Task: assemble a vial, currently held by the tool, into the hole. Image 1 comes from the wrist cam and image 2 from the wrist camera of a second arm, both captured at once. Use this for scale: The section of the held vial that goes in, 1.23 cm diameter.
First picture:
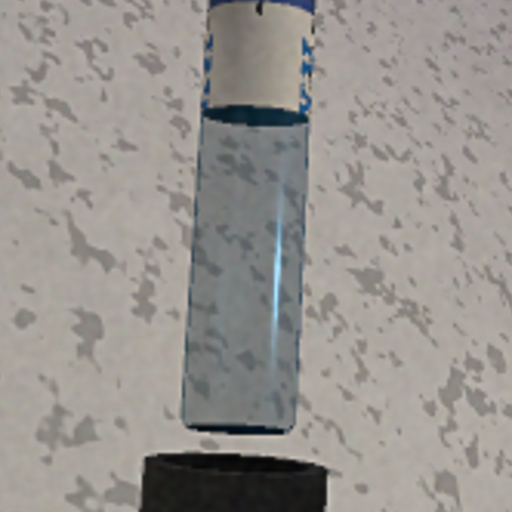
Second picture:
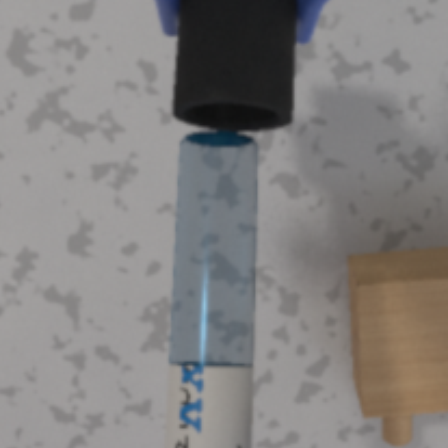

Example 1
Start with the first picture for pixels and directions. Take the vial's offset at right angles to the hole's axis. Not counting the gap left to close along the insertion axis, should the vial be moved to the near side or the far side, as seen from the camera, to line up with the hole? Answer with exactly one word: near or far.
near

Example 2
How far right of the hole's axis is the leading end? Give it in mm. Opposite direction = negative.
-0.1

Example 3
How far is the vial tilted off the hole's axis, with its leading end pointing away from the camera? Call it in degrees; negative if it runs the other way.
1
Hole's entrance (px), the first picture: (236, 463)
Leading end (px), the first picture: (237, 429)
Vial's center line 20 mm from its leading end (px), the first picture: (248, 238)
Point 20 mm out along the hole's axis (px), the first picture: (249, 266)
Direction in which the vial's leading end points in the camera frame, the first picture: [-0.05, 0.97, -0.22]
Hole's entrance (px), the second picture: (232, 117)
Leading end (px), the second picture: (219, 139)
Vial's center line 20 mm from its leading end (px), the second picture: (214, 269)
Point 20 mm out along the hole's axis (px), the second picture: (225, 247)
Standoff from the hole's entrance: 3.1 mm
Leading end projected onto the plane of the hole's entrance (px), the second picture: (220, 120)
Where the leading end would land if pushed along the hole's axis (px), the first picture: (235, 460)

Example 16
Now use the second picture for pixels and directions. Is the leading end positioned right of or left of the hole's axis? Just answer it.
Left

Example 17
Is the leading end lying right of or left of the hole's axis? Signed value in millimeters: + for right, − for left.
-1.9
